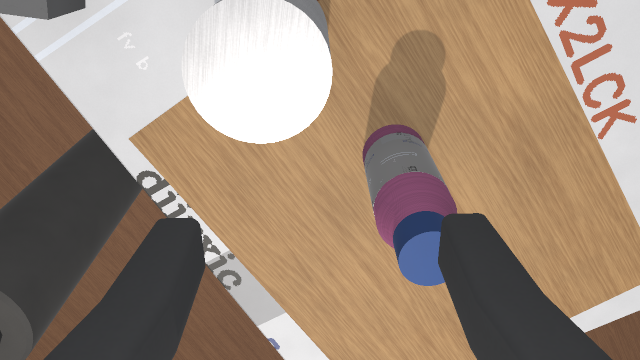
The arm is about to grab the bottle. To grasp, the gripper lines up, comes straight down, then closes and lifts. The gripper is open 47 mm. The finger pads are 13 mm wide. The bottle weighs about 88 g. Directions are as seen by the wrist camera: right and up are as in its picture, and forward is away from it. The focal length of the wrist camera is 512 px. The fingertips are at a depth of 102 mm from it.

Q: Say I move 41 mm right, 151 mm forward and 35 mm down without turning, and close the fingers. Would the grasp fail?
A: Yes.

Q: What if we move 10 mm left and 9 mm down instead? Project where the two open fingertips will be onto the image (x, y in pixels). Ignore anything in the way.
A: (152, 291) and (389, 287)

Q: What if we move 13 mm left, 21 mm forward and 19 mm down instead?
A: (167, 314) and (364, 311)
